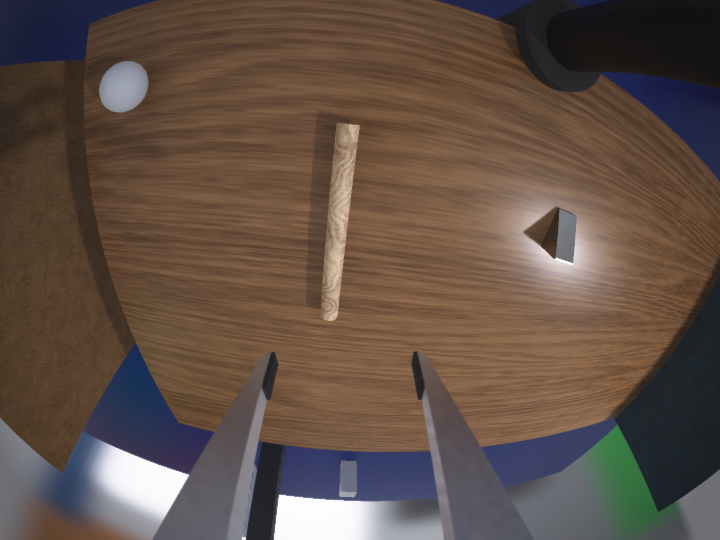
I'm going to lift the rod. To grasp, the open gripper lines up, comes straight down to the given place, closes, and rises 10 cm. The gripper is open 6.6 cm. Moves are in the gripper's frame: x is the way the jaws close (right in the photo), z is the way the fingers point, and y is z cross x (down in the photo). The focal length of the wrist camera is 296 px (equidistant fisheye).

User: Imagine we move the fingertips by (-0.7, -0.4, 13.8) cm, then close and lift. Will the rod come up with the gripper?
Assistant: Yes

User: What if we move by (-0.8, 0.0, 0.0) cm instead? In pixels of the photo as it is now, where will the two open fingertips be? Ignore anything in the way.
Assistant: (262, 357) and (396, 358)

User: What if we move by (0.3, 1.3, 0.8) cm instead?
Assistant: (289, 362) and (412, 361)

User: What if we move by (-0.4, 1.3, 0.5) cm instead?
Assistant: (276, 367) and (401, 367)

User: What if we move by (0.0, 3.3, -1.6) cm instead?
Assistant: (284, 419) and (408, 418)
